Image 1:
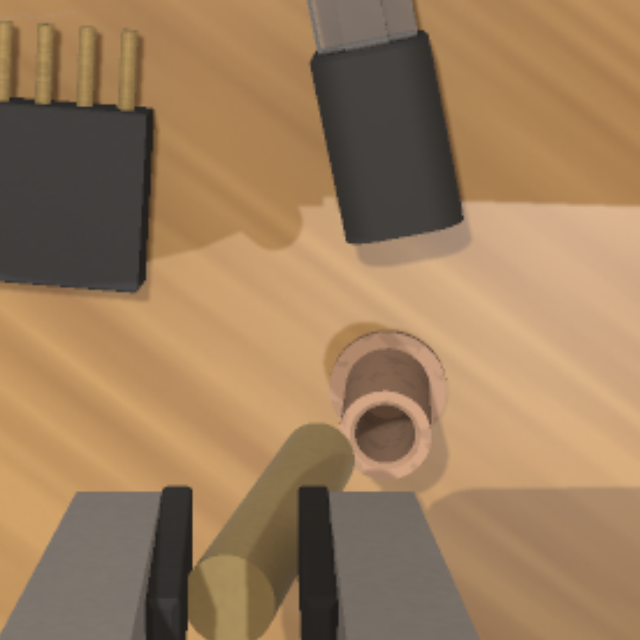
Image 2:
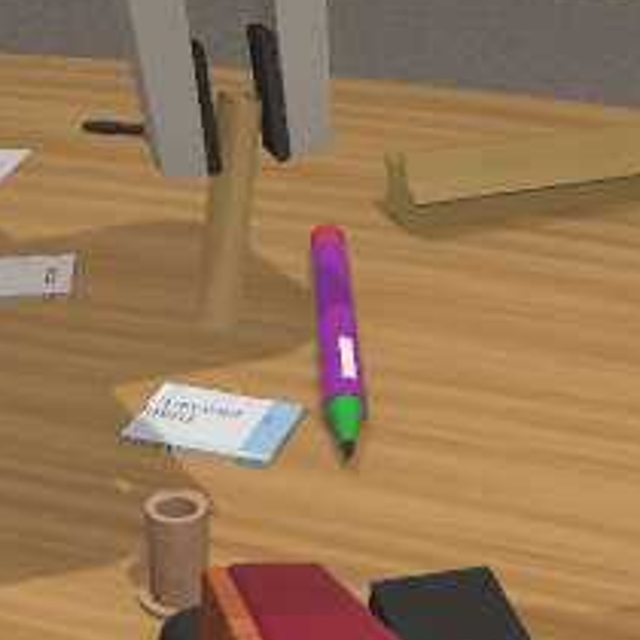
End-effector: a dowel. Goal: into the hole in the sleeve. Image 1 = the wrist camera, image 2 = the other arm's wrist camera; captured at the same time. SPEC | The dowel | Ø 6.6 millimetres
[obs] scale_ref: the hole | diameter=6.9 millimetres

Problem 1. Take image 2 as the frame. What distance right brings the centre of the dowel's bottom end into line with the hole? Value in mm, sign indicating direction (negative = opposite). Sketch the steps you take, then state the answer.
Tip at (217, 319), hole at (176, 505)
Gap along the axis ≈ 38.3 mm
Pushed straight in, it lands at (223, 534)
Its miss has a component of 45.7 px right
Scale that way ≈ 6.06 px/mm
Offset = 45.7 / 6.06 = 7.5 mm
So: -7.5

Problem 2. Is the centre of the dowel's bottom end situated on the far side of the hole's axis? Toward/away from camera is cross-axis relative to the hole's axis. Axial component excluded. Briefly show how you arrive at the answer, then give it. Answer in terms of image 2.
Image 2: tip at (217, 319), hole at (176, 505)
Image 1: tip at (318, 458), hole at (385, 435)
Let g be the gap along the axis, d the offset away from image 2's camera, and s the offset to the right in image 2
s ≈ 7.5 mm
In image 2 it looks 27.4 mm out along the axis: 0.85 g + 0.53 d - 0.01 s = 27.4
In image 1 it looks 2.5 mm out along the axis: 0.32 g + 0.93 d - 0.17 s = 2.5
Solving: g = 37.9 mm, d = -9.0 mm
So: No

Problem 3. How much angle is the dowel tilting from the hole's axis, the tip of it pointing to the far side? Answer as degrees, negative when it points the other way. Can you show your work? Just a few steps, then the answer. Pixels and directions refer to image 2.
Tip at (217, 319)
30 mm back along its center line: (236, 131)
If it were straight, that would be at (209, 128)
The difference has a component of 1.6 px to the near side
At about 2.22 px/mm, that's 1.6 / 2.22 = 0.7 mm
Its back end leans asin(0.7 / 30) = 1° that way, so its tip points to the far side
So: +1
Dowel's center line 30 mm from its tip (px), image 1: (244, 576)
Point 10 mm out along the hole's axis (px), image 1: (383, 466)
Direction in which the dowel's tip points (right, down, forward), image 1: [0.20, -0.11, 0.97]
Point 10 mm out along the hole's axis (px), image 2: (174, 453)
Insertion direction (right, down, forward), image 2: [0.10, 0.85, 0.51]
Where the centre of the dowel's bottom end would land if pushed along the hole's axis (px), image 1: (339, 343)

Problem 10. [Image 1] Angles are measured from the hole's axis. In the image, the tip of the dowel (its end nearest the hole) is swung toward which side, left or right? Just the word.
right
